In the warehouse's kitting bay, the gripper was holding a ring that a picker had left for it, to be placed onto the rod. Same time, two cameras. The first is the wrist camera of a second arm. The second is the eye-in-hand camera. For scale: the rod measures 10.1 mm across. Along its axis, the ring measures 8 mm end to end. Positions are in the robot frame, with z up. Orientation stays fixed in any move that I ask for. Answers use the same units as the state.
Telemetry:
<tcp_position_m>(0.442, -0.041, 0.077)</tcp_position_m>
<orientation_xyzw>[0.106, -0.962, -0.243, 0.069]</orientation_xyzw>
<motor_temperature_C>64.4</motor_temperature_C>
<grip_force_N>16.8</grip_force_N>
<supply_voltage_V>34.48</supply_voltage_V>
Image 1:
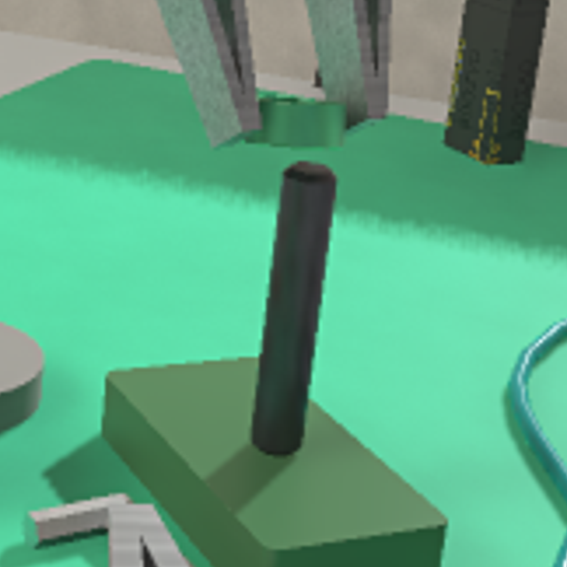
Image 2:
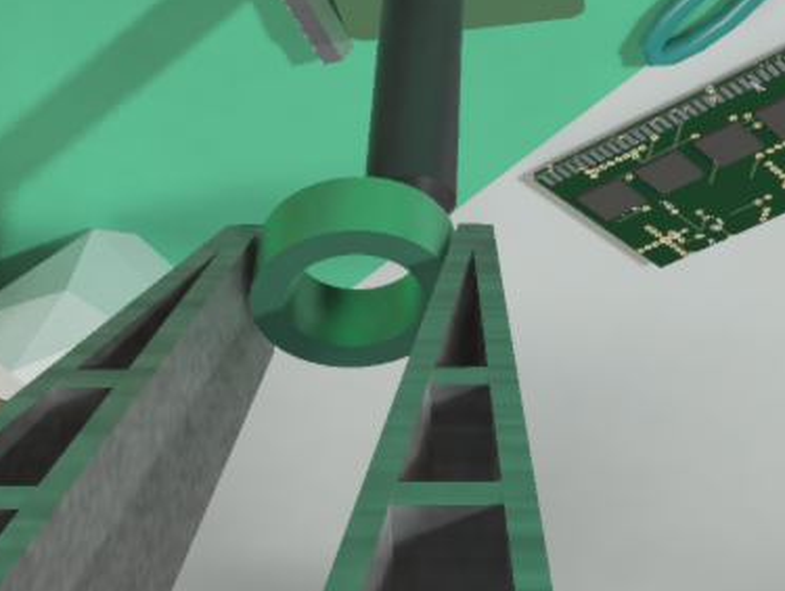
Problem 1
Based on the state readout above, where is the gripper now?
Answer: (0.442, -0.041, 0.077)

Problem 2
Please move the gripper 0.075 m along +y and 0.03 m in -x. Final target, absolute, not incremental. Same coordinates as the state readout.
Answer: (0.412, 0.034, 0.077)
